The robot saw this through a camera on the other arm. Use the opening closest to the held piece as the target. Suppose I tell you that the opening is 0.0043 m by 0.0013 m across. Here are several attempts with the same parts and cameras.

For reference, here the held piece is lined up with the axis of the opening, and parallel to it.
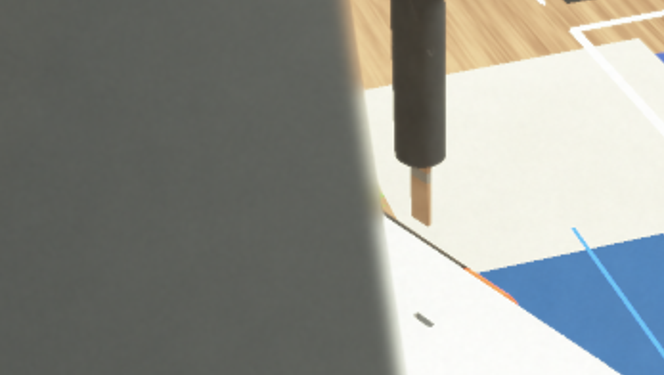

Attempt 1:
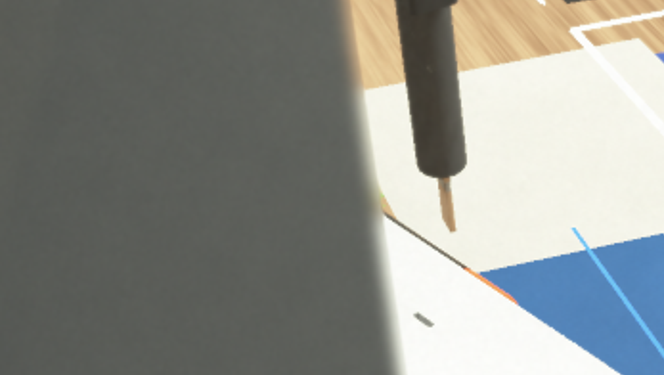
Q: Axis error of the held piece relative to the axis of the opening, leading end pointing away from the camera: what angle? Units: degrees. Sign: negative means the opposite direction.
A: 4
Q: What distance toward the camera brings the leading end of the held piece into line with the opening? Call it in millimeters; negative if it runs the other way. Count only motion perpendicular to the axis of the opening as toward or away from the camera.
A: -1.9
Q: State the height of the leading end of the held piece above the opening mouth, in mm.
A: 20.0 mm

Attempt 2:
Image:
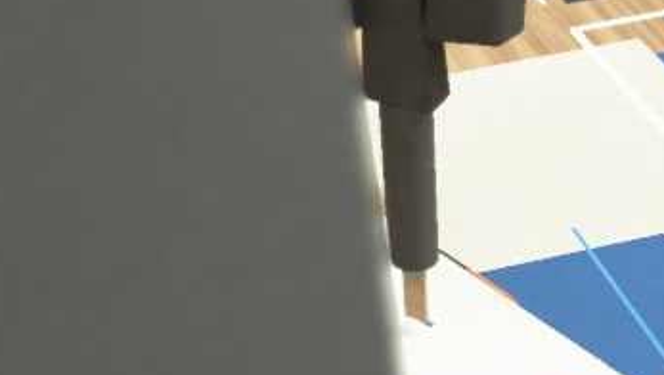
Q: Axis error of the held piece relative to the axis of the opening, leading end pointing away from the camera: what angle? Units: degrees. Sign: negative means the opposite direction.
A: 0
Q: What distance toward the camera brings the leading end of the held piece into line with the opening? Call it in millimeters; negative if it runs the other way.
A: -2.3
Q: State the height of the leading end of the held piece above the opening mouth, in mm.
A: 2.4 mm

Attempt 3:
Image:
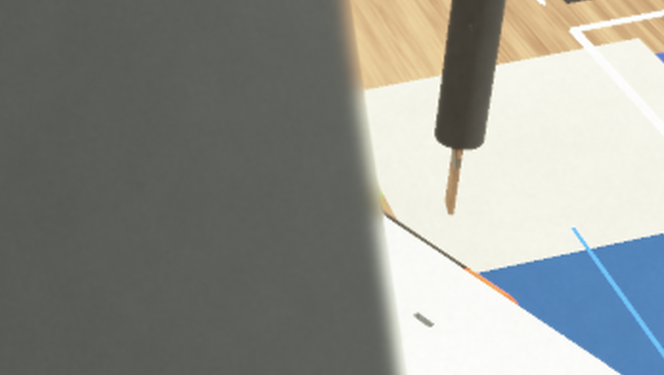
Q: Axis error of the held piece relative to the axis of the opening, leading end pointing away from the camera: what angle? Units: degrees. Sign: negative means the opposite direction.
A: -4
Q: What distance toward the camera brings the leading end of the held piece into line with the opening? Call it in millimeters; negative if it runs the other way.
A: -2.5
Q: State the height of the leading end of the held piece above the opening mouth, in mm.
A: 23.5 mm

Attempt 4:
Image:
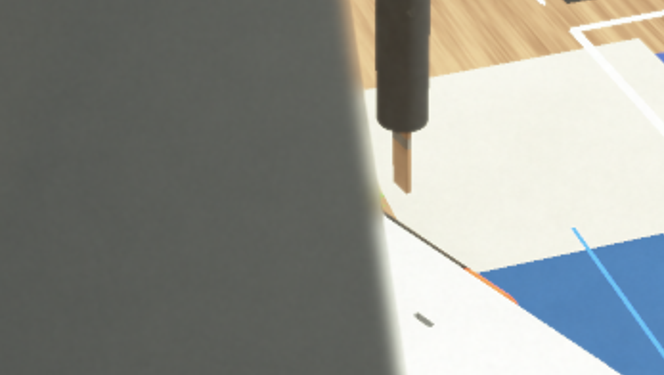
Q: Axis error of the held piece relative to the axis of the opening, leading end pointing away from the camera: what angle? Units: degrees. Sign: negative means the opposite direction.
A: 2
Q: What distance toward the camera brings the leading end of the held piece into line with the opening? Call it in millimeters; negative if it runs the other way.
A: -2.7
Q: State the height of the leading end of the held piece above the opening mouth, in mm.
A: 27.5 mm

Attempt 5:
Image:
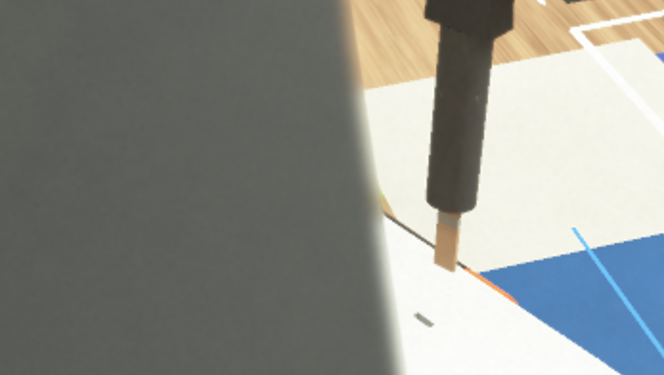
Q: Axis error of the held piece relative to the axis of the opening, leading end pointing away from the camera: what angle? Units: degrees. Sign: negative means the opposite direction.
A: -4
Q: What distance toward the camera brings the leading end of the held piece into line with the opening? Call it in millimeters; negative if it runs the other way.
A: -1.0
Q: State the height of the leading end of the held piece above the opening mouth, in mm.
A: 11.3 mm

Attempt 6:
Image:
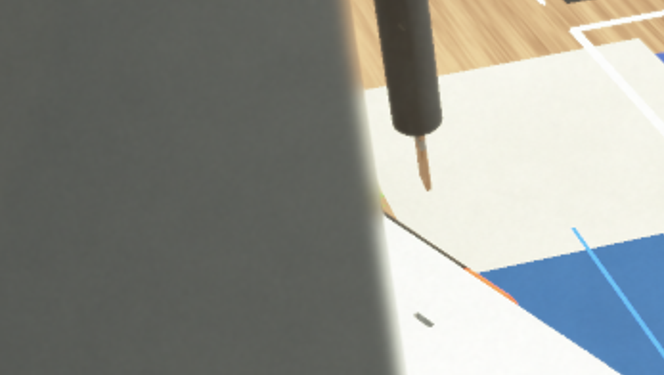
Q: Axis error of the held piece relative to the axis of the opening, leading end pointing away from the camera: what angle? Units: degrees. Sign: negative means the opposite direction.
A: 6
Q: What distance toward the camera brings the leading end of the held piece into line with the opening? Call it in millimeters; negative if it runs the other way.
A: 0.7
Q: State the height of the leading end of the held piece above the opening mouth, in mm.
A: 25.8 mm

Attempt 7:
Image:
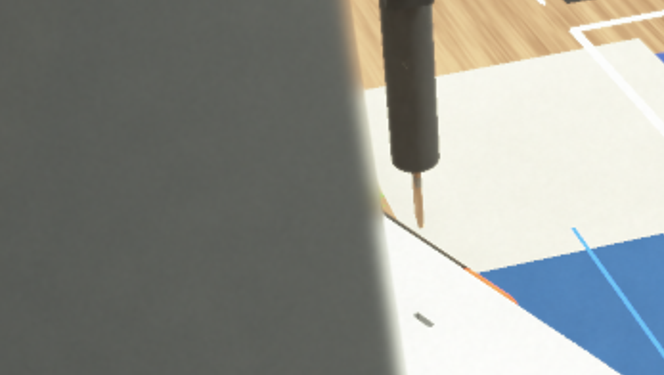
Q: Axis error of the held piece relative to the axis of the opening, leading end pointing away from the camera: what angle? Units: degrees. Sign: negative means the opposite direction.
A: 3
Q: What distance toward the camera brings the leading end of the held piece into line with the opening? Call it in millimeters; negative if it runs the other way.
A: 3.4
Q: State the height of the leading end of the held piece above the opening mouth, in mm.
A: 16.9 mm
